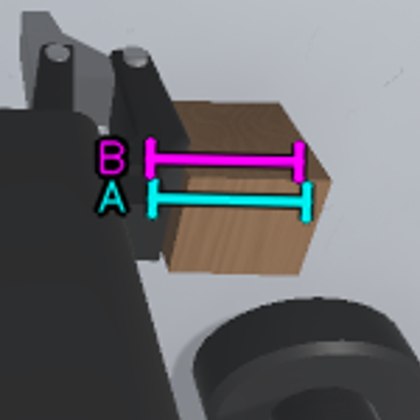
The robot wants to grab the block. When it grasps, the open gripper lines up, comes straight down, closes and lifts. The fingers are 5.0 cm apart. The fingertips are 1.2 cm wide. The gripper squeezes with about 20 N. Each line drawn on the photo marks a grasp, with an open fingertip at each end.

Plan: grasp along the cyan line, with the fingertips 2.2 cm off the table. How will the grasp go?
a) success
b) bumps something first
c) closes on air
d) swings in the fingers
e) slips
a
